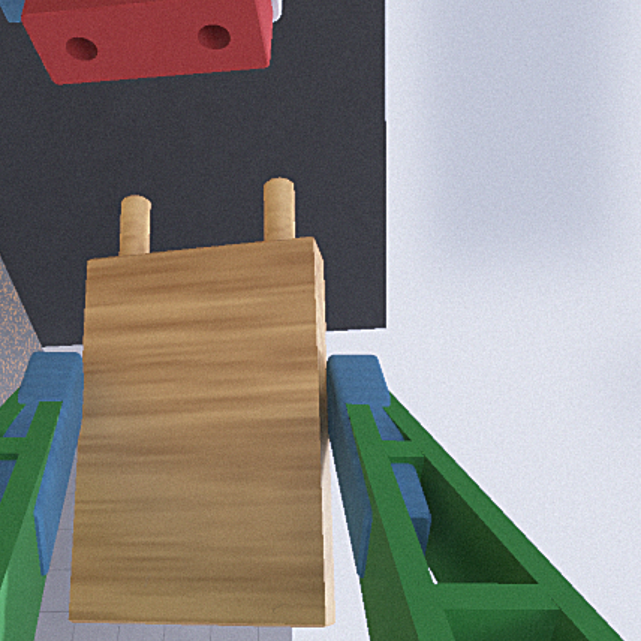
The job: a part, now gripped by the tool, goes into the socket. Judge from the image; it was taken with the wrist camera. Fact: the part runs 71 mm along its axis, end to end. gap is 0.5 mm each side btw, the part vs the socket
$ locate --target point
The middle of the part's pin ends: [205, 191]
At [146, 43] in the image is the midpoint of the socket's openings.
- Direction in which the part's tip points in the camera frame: [0.01, -0.96, 0.29]
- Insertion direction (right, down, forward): [0.09, -0.90, 0.44]
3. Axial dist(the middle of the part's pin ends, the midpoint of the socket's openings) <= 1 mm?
No
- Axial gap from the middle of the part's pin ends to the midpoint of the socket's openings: 30 mm
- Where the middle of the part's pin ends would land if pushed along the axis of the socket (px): [219, 60]
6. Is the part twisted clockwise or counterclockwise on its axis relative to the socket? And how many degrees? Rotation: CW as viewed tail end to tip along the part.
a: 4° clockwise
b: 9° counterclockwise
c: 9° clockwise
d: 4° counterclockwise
d
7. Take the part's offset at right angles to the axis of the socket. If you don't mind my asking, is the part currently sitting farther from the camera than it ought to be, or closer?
farther
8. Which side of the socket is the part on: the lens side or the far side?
the far side
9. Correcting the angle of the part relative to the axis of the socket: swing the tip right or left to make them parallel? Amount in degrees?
Right, 6°
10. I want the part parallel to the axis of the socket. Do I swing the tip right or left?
Right
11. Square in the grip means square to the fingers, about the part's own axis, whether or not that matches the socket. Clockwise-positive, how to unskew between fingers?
+16°
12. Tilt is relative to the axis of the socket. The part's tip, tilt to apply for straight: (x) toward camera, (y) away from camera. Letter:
y
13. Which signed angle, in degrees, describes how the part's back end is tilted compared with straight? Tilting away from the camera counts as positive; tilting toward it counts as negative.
+8°
